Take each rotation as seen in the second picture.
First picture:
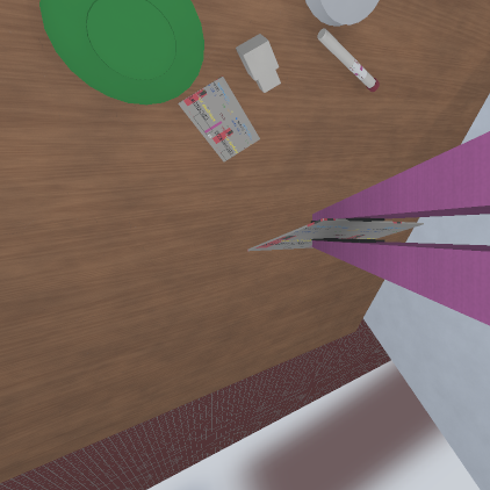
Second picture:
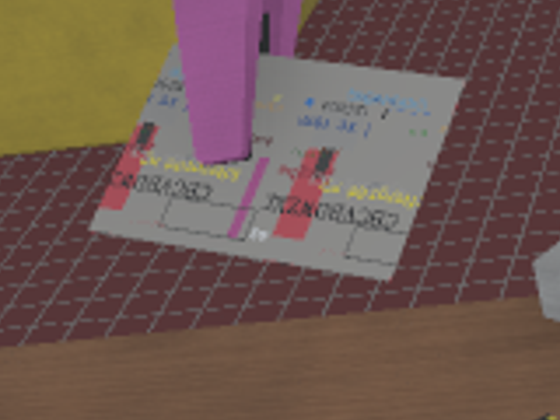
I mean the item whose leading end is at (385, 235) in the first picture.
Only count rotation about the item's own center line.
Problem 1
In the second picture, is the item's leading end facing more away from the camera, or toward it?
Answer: Toward
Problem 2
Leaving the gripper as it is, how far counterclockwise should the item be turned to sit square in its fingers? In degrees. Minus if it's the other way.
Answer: 15
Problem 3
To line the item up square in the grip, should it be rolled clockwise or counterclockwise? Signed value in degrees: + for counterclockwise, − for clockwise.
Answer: 15
